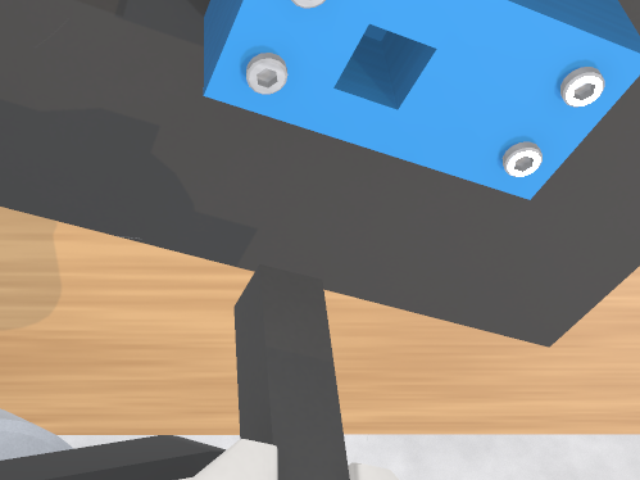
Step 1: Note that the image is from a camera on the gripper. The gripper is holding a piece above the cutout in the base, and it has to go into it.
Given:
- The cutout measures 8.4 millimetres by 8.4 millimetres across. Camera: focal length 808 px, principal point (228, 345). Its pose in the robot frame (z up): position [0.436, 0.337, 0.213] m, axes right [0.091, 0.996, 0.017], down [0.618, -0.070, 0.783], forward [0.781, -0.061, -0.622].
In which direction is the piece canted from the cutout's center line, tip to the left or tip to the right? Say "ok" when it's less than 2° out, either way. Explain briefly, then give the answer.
Tip at (277, 290)
20 mm back along its center line: (290, 432)
If it were straight, that would be at (287, 429)
The difference has a component of 1.9 px to the right
At about 9.34 px/mm, that's 1.9 / 9.34 = 0.2 mm
Its tail end leans asin(0.2 / 20) = 1° that way, so its tip points to the left
So: ok

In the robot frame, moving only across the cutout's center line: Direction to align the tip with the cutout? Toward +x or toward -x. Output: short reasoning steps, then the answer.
Move to the right ≈ 15.8 mm, along [-0.11, 0.99, 0.00]
Move further from the camera ≈ -18.8 mm, along [0.99, 0.11, 0.00]
x: 15.8 × -0.11 + -18.8 × 0.99 = -20.4 mm
So: -x

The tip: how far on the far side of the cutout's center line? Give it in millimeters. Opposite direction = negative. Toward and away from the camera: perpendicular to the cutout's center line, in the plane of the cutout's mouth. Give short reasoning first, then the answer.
Tip at (277, 290), cutout at (384, 68)
Gap along the axis ≈ 13.5 mm
Pushed straight in, it lands at (271, 215)
Its miss has a component of 123.6 px further from the camera
Scale that way ≈ 6.58 px/mm
Offset = 123.6 / 6.58 = 18.8 mm
So: +18.8

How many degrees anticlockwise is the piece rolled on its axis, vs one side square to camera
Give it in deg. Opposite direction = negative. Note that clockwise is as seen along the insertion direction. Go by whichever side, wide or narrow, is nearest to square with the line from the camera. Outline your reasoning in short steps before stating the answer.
Across its tip, its midline runs from (249, 284) to (304, 297)
Square to the camera, that would run from (247, 293) to (307, 287)
So it's rolled about 27° clockwise
So: -27

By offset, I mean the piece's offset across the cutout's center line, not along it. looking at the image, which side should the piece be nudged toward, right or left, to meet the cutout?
right

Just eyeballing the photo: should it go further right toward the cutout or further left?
It should go further right.

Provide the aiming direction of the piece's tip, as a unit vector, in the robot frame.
[-0.03, -0.01, -1.00]

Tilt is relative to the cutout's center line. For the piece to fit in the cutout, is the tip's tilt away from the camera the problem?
No

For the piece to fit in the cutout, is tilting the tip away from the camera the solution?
Yes

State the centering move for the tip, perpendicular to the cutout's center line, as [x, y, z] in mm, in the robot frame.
[-20.5, 13.6, 0.0]

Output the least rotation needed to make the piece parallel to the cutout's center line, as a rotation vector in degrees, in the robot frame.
[1, -1, 0]

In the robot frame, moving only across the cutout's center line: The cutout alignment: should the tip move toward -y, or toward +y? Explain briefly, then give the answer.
Move to the right ≈ 15.8 mm, along [-0.11, 0.99, 0.00]
Move further from the camera ≈ -18.8 mm, along [0.99, 0.11, 0.00]
y: 15.8 × 0.99 + -18.8 × 0.11 = 13.6 mm
So: +y
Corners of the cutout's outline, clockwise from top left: (369, 23), (437, 48), (397, 109), (333, 88)
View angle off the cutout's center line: 34°
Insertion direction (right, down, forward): [-0.02, -0.78, 0.62]
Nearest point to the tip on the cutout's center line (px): (402, 144)
